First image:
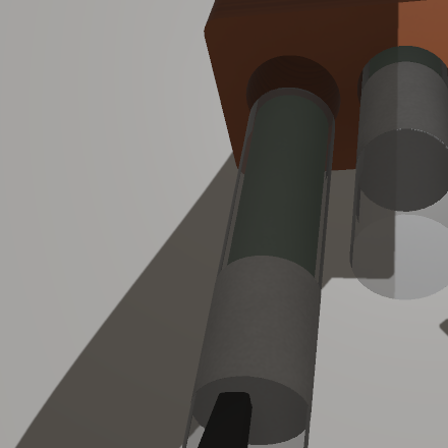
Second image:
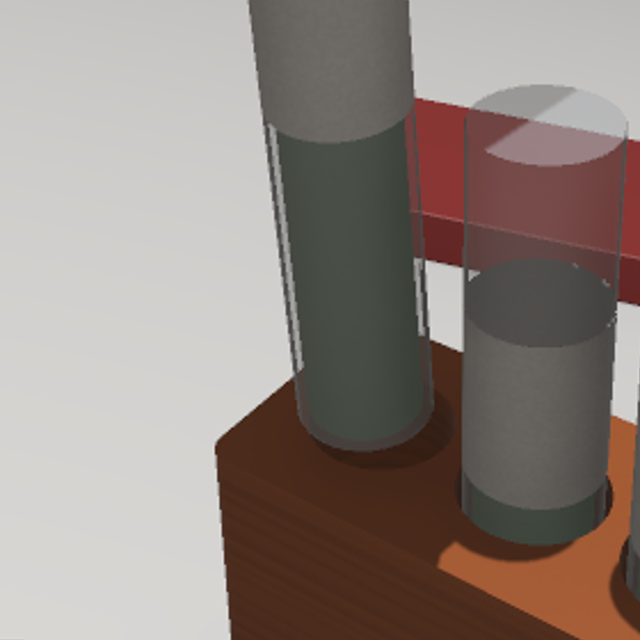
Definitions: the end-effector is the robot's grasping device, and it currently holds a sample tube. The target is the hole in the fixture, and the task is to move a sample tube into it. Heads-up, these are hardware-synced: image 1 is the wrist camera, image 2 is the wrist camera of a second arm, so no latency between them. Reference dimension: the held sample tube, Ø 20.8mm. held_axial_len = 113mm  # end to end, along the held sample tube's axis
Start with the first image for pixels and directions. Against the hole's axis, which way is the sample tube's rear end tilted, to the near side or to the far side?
Far side
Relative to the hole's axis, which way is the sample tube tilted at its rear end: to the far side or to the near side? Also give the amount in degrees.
Far side, 4°
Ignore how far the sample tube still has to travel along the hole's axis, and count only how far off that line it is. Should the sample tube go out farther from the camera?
No
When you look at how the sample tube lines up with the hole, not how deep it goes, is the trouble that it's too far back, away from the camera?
Yes
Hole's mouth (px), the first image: (293, 99)
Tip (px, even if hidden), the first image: (292, 121)
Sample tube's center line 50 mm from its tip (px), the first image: (271, 269)
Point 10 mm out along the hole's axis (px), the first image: (289, 120)
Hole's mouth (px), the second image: (381, 420)
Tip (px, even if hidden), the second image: (365, 408)
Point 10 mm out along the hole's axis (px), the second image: (380, 369)
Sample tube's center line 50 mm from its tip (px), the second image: (341, 138)
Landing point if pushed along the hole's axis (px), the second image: (366, 431)
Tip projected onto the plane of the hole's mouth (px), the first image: (294, 111)
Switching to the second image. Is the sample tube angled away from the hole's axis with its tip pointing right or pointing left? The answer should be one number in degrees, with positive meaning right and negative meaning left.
3
